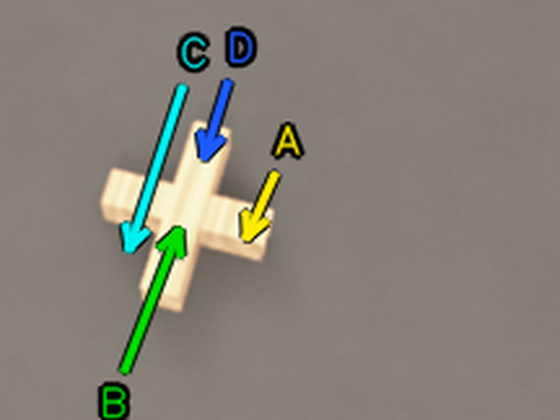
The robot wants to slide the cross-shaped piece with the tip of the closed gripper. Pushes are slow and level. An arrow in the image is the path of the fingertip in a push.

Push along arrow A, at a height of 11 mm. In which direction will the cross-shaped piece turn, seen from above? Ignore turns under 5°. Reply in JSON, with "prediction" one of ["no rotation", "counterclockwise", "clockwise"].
{"prediction": "clockwise"}
